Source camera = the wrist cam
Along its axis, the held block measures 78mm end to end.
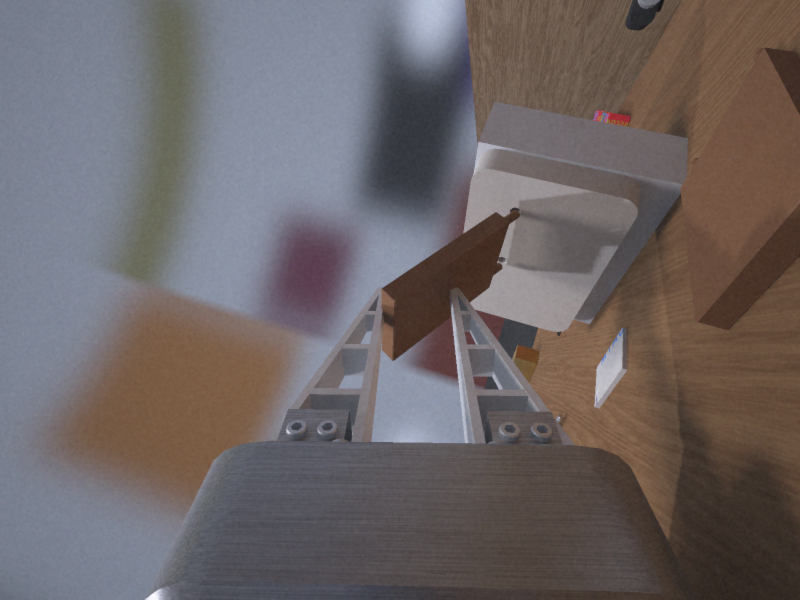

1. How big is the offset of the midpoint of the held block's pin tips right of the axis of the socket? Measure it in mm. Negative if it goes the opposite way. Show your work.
Tip at (508, 241), socket at (508, 237)
Gap along the axis ≈ 2.4 mm
Pushed straight in, it lands at (509, 237)
Its miss has a component of 0.9 px right
Scale that way ≈ 2.06 px/mm
Offset = 0.9 / 2.06 = 0.4 mm
Answer: +0.4
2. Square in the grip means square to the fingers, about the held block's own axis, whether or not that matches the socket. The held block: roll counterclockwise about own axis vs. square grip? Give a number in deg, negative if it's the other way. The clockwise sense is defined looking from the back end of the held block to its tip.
-5
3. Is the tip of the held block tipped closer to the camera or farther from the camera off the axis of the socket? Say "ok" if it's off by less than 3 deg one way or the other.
farther
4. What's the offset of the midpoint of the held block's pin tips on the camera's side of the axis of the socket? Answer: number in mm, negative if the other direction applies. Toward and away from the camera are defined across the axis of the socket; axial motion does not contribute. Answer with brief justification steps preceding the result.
Tip at (508, 241), socket at (508, 237)
Gap along the axis ≈ 2.4 mm
Pushed straight in, it lands at (509, 237)
Its miss has a component of 0.4 px closer to the camera
Scale that way ≈ 1.36 px/mm
Offset = 0.4 / 1.36 = 0.3 mm
Answer: +0.3
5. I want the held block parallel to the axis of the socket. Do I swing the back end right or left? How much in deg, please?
right, 29 deg
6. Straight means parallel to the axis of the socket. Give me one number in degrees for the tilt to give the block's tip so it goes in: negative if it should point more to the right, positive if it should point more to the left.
+29°
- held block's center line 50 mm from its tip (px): (435, 294)
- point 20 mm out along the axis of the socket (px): (499, 269)
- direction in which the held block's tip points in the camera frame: [0.75, -0.52, 0.41]
